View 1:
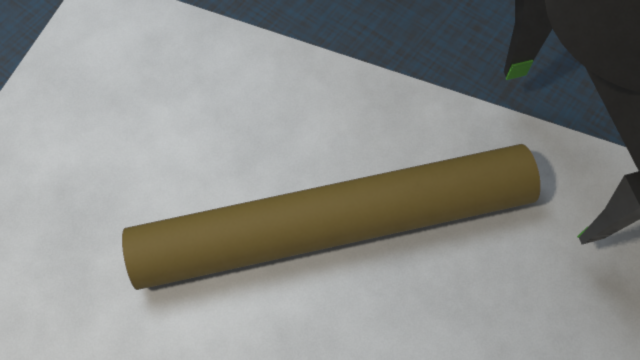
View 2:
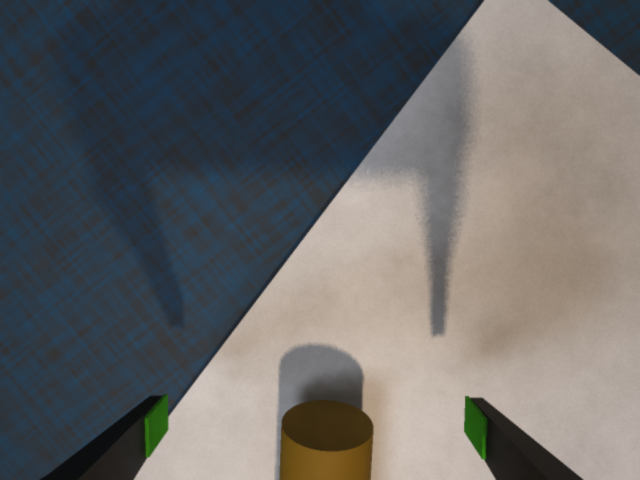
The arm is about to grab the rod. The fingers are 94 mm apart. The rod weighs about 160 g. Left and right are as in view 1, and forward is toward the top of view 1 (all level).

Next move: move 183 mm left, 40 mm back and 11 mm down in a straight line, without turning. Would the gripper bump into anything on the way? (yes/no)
no
